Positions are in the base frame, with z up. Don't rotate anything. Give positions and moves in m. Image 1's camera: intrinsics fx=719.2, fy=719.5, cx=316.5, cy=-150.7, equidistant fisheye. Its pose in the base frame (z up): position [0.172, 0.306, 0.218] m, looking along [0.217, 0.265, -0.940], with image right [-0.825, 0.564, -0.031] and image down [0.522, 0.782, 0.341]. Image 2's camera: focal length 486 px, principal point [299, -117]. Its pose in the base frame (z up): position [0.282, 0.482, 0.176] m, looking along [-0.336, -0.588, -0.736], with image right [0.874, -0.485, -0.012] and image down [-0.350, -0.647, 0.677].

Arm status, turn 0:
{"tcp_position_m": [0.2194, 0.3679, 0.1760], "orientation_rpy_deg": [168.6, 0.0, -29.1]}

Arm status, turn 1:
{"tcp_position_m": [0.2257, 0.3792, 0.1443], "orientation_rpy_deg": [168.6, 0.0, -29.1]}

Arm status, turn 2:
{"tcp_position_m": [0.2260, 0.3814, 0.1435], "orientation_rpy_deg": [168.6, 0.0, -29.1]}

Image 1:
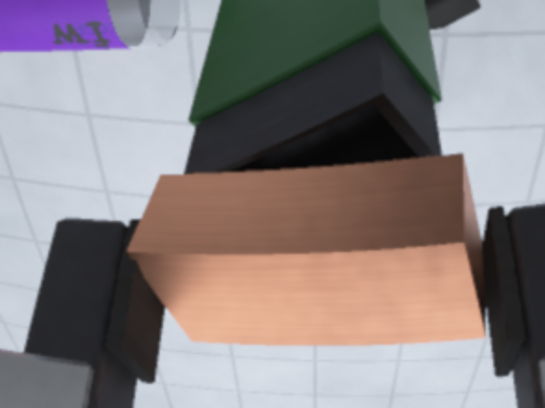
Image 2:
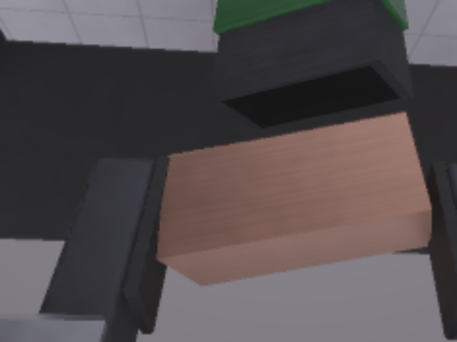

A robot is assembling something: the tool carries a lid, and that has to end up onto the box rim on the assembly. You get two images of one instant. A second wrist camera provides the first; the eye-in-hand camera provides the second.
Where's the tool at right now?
[0.2260, 0.3814, 0.1435]
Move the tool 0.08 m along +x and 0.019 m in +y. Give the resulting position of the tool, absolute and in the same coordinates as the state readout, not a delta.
[0.3060, 0.4004, 0.1435]
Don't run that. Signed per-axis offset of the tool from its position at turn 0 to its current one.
[0.0066, 0.0135, -0.0325]
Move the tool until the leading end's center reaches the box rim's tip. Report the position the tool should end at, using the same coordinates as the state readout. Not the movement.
[0.2297, 0.3814, 0.1320]
